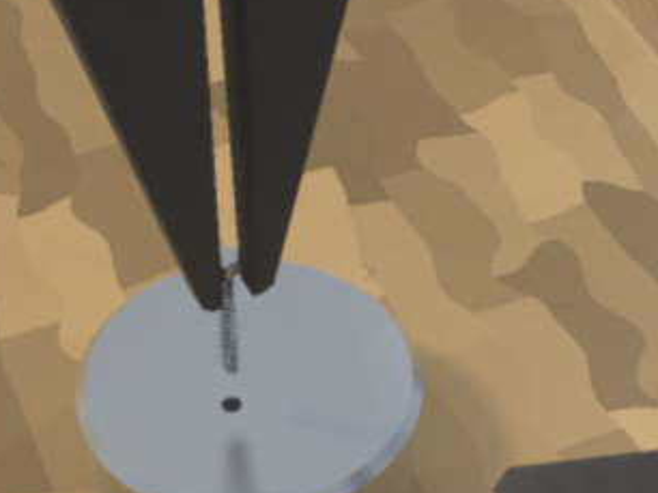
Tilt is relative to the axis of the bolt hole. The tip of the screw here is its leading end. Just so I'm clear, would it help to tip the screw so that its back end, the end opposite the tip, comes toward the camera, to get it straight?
No

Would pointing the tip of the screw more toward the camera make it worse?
No
